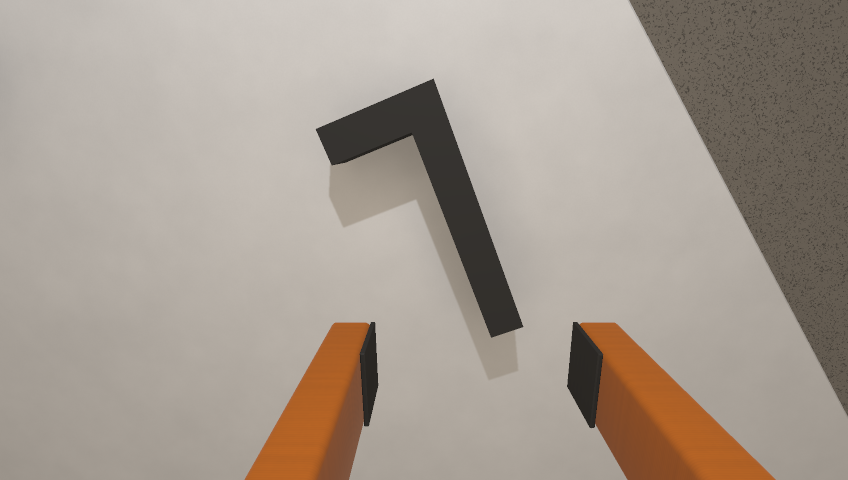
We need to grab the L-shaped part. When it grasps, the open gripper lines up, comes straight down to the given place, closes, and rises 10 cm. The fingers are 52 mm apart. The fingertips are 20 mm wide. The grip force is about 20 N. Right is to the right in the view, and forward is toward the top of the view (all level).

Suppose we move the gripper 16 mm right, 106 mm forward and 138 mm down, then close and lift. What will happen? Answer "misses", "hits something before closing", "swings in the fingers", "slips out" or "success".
misses
